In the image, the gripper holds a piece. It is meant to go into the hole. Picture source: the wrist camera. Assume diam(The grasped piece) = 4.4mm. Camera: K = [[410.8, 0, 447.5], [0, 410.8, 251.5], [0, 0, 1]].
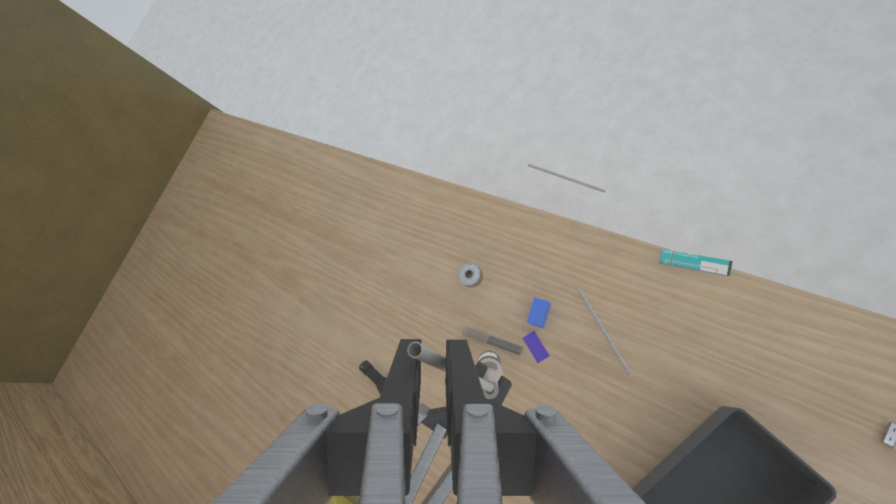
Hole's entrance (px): (489, 389)
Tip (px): (489, 387)
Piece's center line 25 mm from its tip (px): (481, 383)
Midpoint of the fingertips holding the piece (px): (433, 360)
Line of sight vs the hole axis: 10°

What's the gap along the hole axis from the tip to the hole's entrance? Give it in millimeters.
Unclear from nearly end-on: probably 0 to 12 mm. A look from the side would help.
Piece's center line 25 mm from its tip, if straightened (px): (489, 396)
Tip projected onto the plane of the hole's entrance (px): (489, 385)

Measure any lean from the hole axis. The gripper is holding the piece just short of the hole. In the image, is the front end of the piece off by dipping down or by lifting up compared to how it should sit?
down

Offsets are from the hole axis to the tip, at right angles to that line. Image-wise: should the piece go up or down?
Down

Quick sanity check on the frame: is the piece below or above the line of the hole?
Above
